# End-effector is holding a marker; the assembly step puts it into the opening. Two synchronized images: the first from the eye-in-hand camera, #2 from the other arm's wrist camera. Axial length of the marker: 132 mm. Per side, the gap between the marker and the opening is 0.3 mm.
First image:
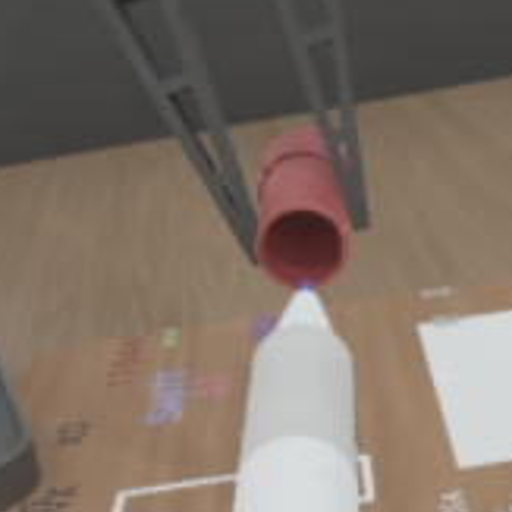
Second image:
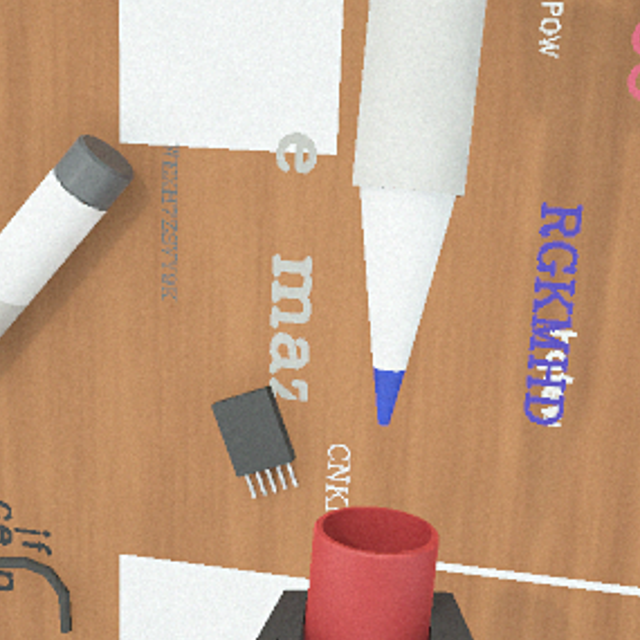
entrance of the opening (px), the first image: [302, 248]
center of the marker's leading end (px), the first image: [306, 284]
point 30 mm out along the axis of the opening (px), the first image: [299, 301]
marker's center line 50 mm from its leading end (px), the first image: [301, 395]
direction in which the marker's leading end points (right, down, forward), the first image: [0.00, -0.34, 0.94]
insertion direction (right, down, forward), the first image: [-0.01, -0.35, 0.94]
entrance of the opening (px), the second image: [377, 528]
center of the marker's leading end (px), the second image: [383, 424]
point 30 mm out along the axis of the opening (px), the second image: [394, 358]
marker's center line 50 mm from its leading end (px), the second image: [414, 126]
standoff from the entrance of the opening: 18.1 mm
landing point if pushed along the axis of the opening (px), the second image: [373, 524]
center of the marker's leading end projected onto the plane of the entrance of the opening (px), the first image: [307, 253]
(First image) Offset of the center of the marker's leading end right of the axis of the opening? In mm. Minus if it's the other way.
1.3
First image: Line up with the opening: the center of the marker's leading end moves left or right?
left
